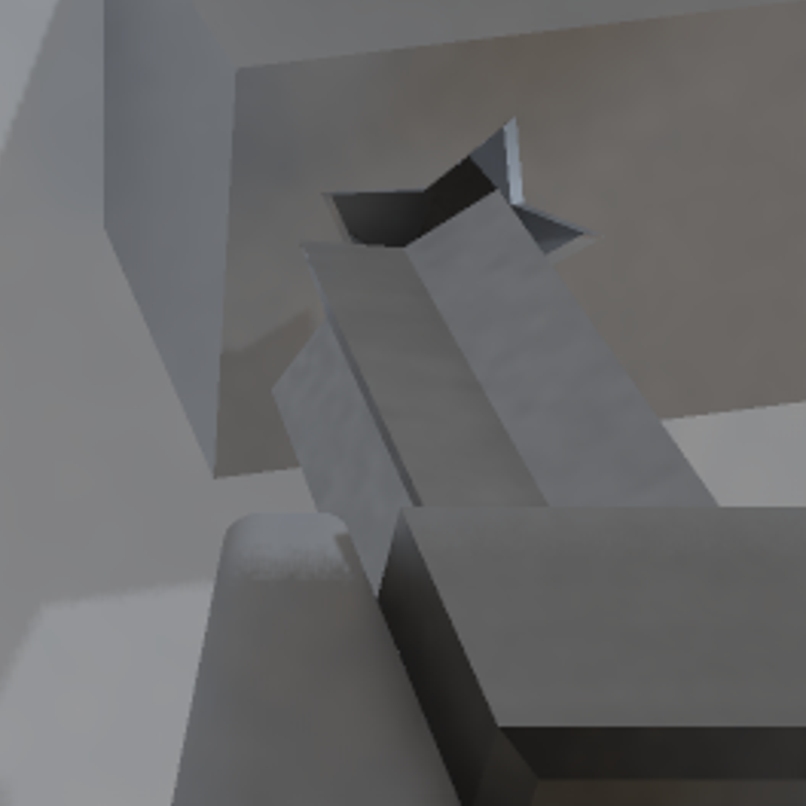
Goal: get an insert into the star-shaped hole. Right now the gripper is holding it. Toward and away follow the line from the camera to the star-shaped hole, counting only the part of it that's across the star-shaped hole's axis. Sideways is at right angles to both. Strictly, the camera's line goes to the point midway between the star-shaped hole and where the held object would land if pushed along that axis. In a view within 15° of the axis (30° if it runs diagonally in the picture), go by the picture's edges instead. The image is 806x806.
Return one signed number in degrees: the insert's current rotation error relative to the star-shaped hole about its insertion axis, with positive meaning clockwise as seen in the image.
5
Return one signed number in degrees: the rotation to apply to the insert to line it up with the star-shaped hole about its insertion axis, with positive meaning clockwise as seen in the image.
-5
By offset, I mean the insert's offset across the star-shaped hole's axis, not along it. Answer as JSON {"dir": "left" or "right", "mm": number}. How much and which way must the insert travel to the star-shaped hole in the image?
{"dir": "right", "mm": 3.1}
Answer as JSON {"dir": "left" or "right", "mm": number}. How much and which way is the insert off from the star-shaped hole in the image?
{"dir": "left", "mm": 3.1}
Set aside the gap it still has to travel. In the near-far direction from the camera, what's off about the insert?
It's too near the camera.
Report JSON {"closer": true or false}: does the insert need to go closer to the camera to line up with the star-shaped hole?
{"closer": false}
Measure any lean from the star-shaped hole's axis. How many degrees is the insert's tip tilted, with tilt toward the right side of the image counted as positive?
4°
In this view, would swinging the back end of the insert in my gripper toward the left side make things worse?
Yes
